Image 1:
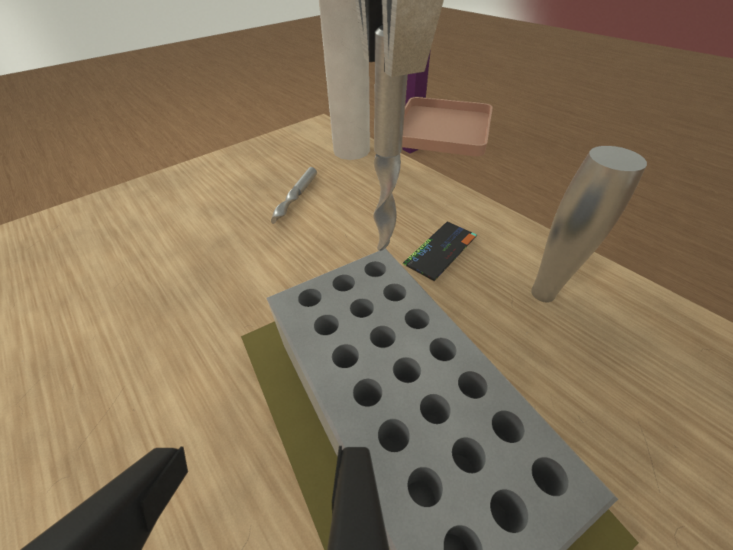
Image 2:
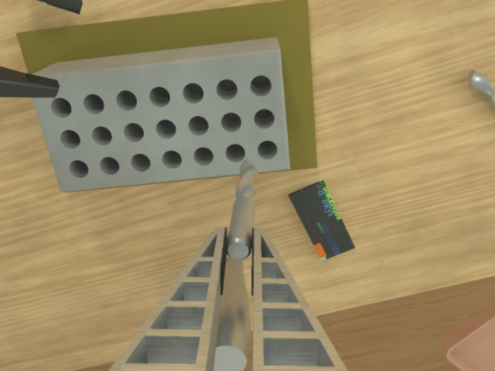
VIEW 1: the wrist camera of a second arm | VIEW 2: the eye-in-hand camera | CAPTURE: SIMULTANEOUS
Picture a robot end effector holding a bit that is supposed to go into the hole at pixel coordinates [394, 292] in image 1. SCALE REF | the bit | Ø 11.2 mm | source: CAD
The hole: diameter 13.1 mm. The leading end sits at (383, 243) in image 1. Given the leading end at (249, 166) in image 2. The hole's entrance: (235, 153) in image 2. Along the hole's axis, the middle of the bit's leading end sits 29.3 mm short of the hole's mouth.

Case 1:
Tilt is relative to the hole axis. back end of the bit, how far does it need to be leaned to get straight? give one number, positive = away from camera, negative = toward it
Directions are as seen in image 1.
+2°
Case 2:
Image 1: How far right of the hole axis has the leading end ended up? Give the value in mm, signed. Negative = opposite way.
-6.9
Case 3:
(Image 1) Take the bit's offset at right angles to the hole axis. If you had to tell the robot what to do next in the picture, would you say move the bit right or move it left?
I'd say move it right.
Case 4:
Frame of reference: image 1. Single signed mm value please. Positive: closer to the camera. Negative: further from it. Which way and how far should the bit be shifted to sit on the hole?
7.5
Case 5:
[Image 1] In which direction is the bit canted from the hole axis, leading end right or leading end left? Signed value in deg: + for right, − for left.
-1
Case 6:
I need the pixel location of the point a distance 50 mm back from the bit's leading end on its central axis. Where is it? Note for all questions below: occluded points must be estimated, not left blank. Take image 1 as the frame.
(387, 154)
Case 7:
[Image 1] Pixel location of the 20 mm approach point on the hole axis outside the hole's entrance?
(396, 267)
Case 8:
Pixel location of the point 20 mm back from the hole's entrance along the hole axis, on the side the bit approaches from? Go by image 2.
(234, 164)
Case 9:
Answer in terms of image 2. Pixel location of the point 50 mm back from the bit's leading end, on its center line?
(244, 204)
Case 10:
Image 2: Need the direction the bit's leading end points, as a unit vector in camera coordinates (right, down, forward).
[0.06, -0.42, 0.91]
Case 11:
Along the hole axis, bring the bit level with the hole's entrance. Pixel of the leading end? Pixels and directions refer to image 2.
(250, 149)
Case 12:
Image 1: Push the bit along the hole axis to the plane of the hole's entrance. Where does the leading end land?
(383, 281)
